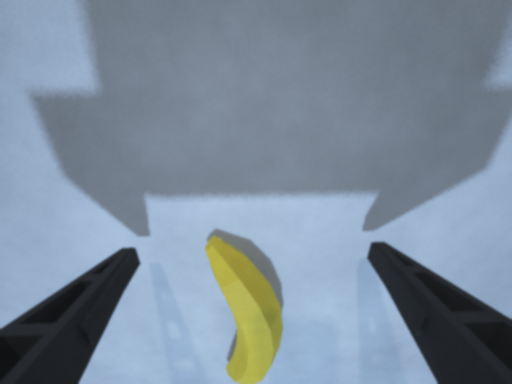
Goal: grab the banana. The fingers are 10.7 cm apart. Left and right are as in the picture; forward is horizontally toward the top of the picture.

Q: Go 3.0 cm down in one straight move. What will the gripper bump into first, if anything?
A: The table
